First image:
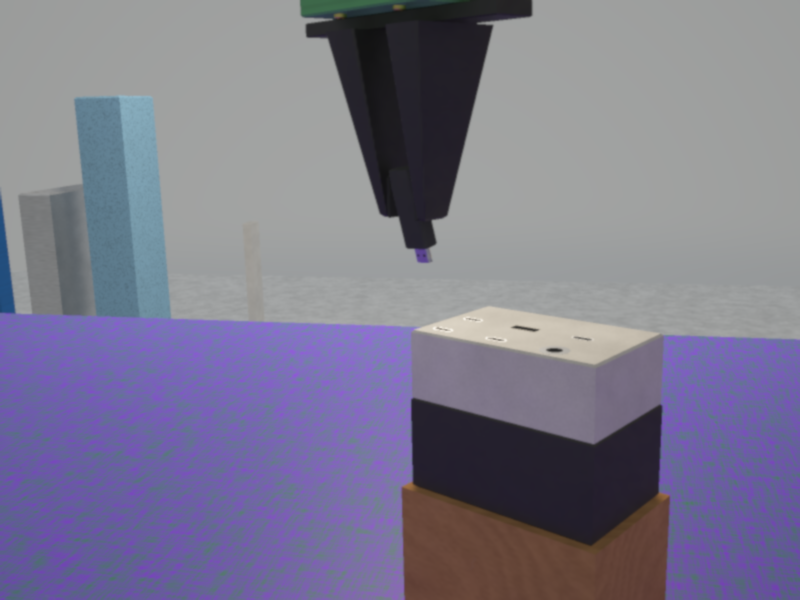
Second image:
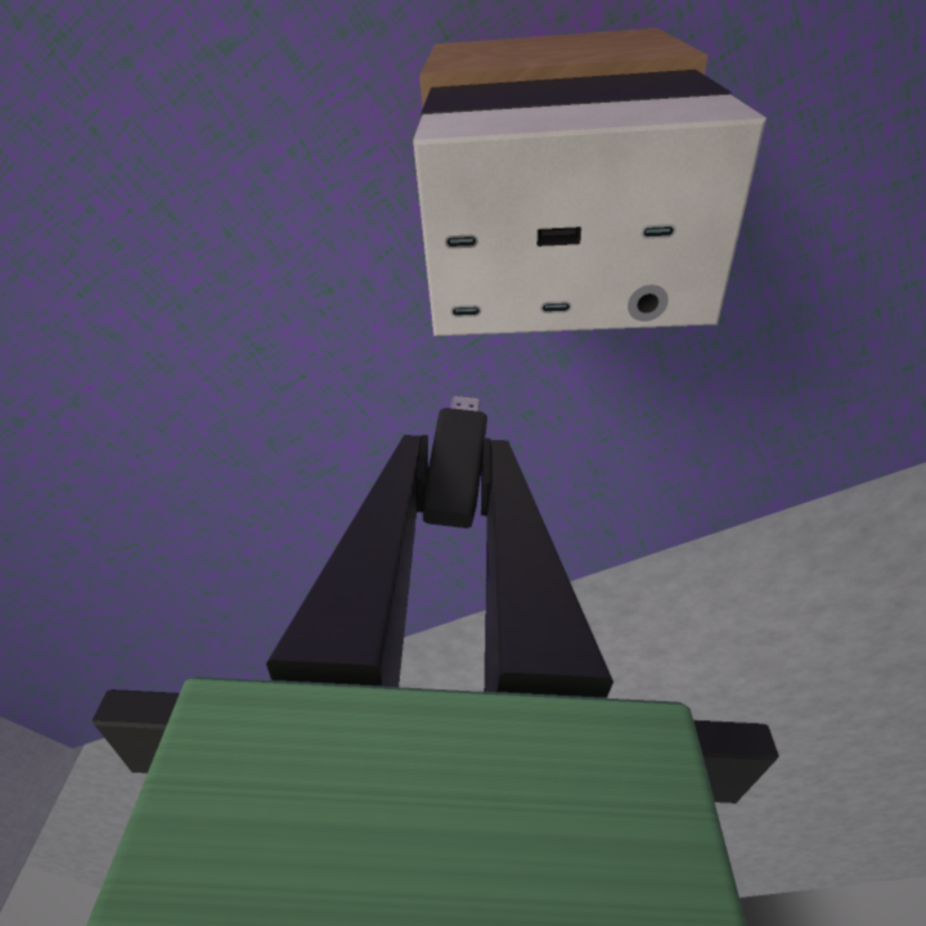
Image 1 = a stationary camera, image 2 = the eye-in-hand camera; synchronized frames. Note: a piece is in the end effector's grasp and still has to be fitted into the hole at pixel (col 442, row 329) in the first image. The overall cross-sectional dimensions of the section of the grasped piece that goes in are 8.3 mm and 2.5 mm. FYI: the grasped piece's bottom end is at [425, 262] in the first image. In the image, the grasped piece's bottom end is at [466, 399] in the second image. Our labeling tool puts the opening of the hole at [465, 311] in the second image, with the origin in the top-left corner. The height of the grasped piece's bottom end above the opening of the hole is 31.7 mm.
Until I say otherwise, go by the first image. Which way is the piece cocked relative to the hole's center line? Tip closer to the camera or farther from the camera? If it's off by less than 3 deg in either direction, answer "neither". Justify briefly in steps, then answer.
If it were straight, the piece would be seen about 80° from end-on
It's seen about 75° from end-on
Its rear end leans 80 - 75 = 5° closer to the camera, so its tip points farther from the camera
Final answer: Farther
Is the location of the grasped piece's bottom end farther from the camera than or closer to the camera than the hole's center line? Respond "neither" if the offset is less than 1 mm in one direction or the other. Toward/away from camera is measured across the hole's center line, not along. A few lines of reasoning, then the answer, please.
The first image: tip at [425, 262], hole at [442, 329]
The second image: tip at [466, 399], hole at [465, 311]
Let g be the gap along the axis, d the offset away from the first image's camera, and s the offset to the right in the first image
s ≈ -7.2 mm
In the first image it looks 28.4 mm out along the axis: 0.97 g + 0.25 d = 28.4
In the second image it looks 24.7 mm out along the axis: 0.45 g - 0.62 d - 0.64 s = 24.7
Solving: g = 31.7 mm, d = -9.4 mm
Final answer: Closer
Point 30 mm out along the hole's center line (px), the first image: [442, 261]
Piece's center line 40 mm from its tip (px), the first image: [403, 169]
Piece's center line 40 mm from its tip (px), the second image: [447, 517]
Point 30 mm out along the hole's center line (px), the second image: [462, 361]
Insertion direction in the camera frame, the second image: [0.03, -0.66, 0.75]
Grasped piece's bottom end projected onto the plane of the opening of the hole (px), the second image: [468, 343]
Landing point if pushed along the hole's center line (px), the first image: [426, 335]
